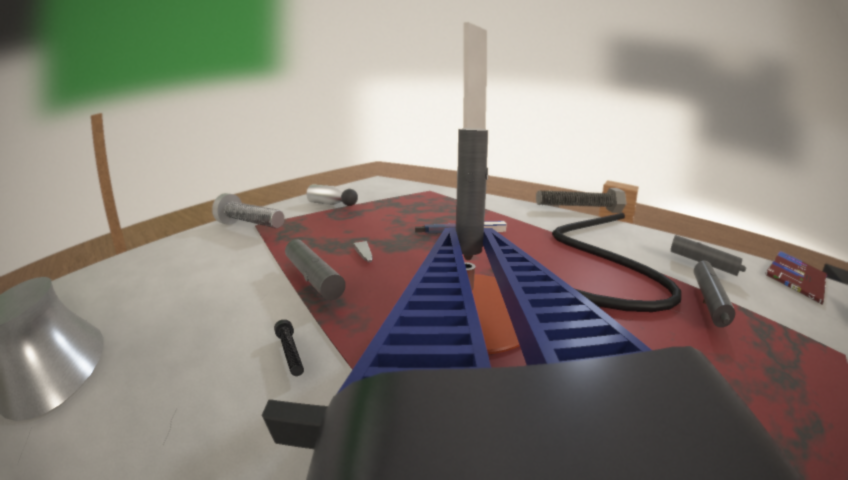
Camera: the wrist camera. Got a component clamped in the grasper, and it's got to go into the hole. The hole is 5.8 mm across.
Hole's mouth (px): (466, 266)
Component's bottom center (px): (468, 259)
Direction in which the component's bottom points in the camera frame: [0.00, 0.93, 0.37]
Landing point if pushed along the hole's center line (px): (467, 267)
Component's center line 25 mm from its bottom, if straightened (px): (470, 214)
